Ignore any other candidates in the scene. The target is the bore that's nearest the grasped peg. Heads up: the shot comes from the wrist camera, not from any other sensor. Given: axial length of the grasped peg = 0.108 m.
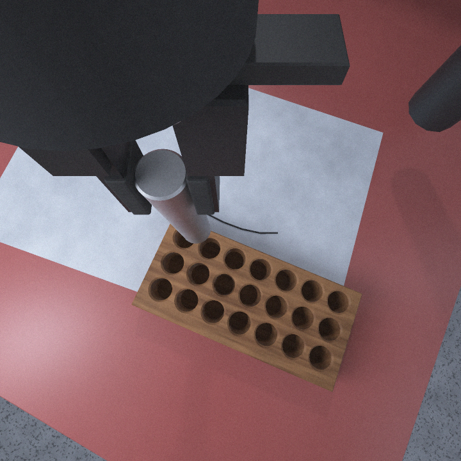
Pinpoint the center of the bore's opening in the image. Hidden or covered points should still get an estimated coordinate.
(209, 248)
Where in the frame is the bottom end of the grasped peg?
(196, 229)
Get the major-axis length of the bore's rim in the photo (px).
21
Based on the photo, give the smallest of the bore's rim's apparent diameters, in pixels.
21
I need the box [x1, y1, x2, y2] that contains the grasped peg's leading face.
[183, 217, 209, 242]
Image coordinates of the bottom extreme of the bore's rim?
(209, 258)
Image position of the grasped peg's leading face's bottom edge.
(196, 242)
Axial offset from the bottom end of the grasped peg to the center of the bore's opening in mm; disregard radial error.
Unclear from nearly end-on: probably 83 to 115 mm. A look from the side would settle it.
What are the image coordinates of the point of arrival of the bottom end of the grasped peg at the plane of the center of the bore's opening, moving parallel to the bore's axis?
(204, 245)
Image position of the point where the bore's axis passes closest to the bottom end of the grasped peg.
(204, 233)
